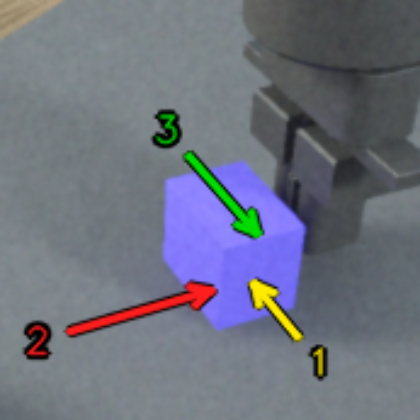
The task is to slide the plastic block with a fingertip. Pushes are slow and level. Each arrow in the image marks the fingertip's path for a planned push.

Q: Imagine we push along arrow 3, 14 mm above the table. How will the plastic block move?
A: It slides, and turns clockwise by about 30° (seen from above).
